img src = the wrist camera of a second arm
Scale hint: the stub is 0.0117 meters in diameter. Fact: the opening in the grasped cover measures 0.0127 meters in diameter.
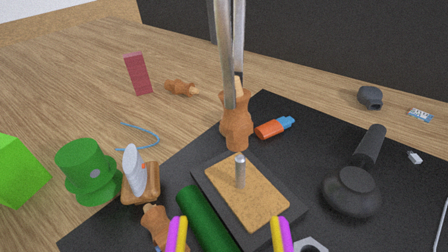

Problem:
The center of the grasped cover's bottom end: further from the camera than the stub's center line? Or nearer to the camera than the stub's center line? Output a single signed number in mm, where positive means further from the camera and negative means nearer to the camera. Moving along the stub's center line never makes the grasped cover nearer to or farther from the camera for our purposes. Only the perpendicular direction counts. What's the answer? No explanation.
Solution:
1
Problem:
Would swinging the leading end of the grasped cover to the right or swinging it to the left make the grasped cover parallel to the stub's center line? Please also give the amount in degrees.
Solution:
left, 2 deg
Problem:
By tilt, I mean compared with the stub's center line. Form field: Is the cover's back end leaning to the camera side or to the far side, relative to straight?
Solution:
The back end leans 7° to the far side.
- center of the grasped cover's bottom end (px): [237, 145]
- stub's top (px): [240, 157]
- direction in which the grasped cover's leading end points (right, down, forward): [0.08, 0.83, 0.55]
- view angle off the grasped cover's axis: 51 deg
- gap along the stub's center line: 17 mm
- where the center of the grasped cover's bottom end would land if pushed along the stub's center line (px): [237, 156]
